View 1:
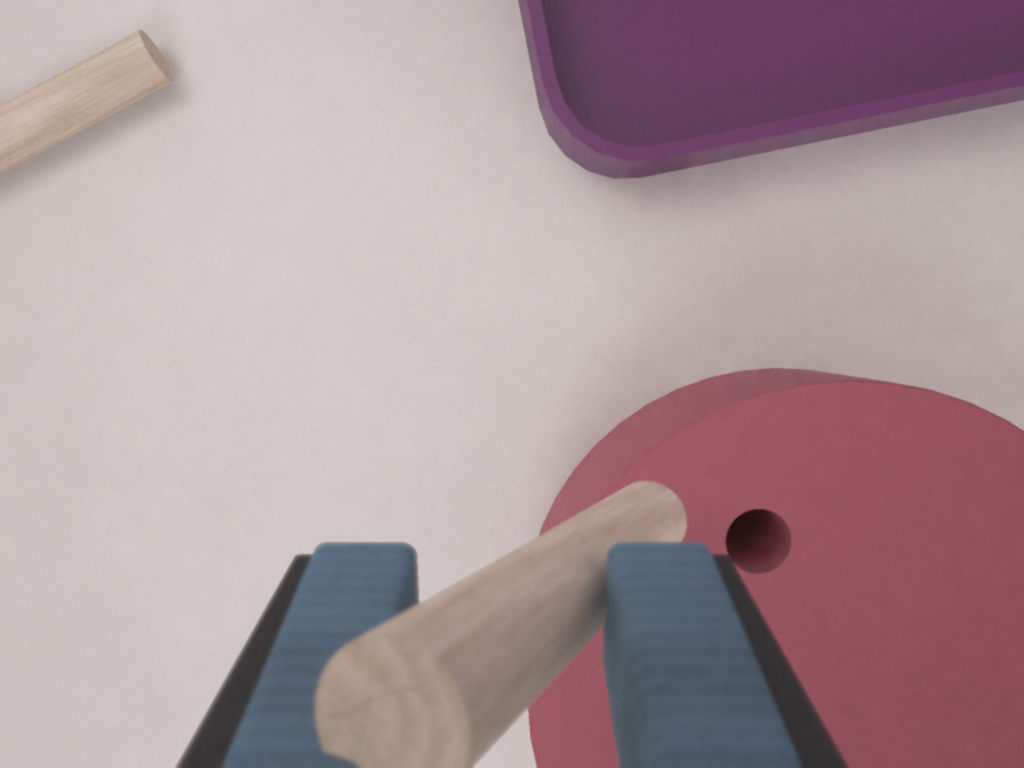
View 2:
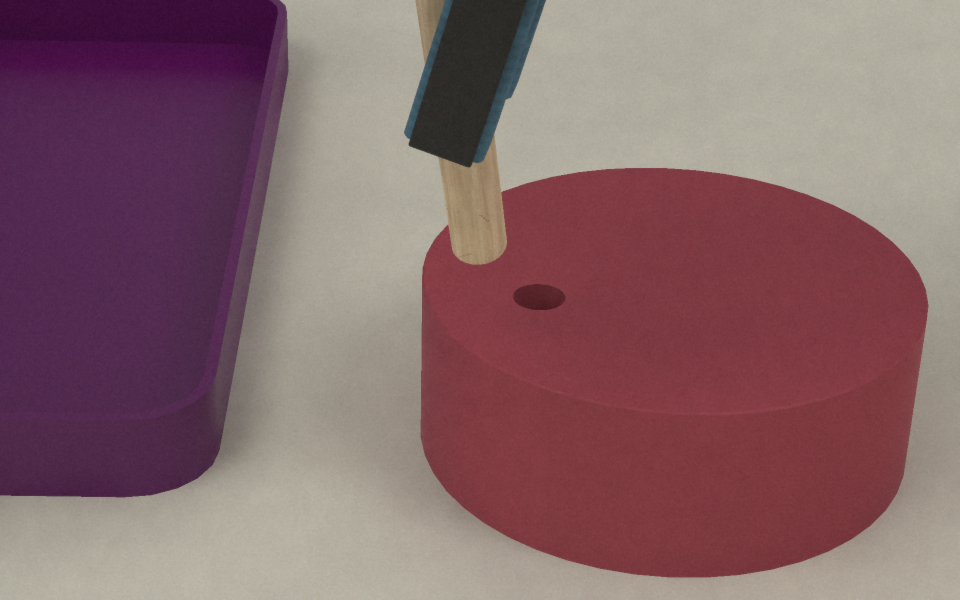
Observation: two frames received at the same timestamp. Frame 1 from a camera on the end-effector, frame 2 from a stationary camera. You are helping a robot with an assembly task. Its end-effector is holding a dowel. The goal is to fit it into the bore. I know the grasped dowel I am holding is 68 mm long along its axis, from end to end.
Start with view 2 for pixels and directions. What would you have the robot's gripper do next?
Tilt the dowel's rear end 6° right and 21° away from the camera, pivoting on its tip. Shift the dowel 11.8 mm right and 19.5 mm away from the camera. Then push it straight in.
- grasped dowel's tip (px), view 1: (647, 519)
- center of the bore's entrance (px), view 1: (758, 541)
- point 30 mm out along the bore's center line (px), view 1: (828, 602)
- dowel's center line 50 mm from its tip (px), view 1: (505, 631)
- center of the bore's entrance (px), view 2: (539, 296)
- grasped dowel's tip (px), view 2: (479, 243)
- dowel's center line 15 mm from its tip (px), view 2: (472, 188)
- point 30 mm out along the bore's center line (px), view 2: (544, 160)
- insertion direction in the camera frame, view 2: [-0.02, 0.87, 0.49]
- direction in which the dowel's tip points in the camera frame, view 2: [0.09, 0.63, 0.77]
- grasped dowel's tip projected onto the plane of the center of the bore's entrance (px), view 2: (476, 345)
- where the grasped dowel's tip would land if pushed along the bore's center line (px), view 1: (625, 488)
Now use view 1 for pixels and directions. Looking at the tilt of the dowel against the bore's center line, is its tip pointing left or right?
right
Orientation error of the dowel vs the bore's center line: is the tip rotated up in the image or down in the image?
down
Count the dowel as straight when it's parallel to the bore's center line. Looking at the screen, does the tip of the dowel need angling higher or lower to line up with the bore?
Higher
